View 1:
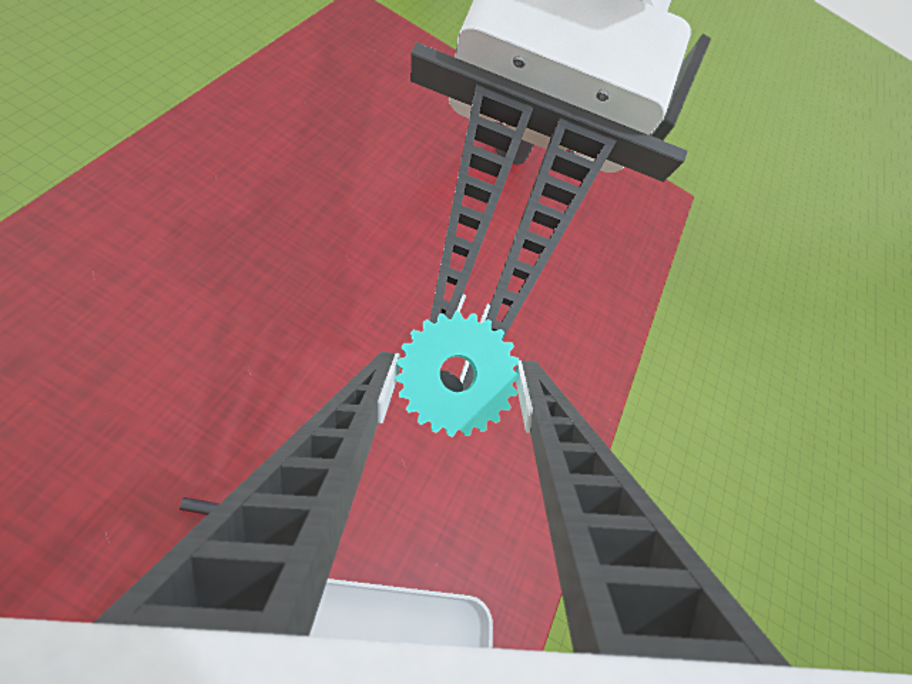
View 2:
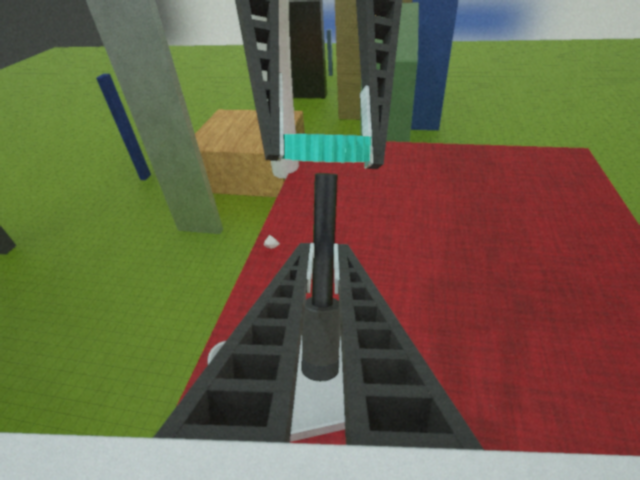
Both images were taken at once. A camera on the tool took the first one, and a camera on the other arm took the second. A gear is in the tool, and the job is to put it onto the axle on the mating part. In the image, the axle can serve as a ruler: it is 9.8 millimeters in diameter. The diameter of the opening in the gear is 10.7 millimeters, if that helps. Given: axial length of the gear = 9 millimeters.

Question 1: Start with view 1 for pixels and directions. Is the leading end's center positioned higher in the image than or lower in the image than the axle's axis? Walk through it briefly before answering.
Leading end at (456, 374), axle at (447, 389)
Gap along the axis ≈ 6.2 mm
Pushed straight on, it lands at (454, 375)
Its miss has a component of 13.8 px up in the image
Scale that way ≈ 3.23 px/mm
Offset = 13.8 / 3.23 = 4.3 mm
Answer: higher

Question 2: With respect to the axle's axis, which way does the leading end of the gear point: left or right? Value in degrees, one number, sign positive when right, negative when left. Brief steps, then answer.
Leading end at (456, 374)
10 mm back along its center line: (458, 373)
If it were straight, that would be at (458, 373)
The difference has a component of 0.0 px left
At about 3.55 px/mm, that's 0.0 / 3.55 = 0.0 mm
Its tail end leans asin(0.0 / 10) = 0° that way
Answer: 0
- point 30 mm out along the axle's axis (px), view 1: (454, 387)
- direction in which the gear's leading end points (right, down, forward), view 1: [-0.07, 0.10, 0.99]
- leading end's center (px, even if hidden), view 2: (325, 159)
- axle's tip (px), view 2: (326, 174)
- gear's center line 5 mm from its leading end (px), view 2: (325, 146)
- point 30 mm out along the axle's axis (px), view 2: (328, 97)
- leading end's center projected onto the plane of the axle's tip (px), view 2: (324, 175)

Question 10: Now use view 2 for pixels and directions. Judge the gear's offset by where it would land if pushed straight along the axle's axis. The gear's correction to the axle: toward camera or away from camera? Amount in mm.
Away from camera, 4.8 mm.
